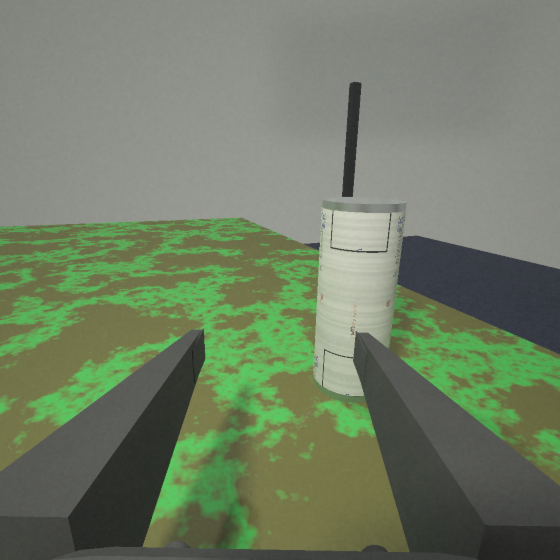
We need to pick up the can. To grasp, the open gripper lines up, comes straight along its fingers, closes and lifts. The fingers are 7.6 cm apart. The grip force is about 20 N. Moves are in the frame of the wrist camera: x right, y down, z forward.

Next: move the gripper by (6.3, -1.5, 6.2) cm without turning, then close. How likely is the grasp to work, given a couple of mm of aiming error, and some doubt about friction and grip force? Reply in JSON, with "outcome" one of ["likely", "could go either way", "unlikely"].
{"outcome": "could go either way"}
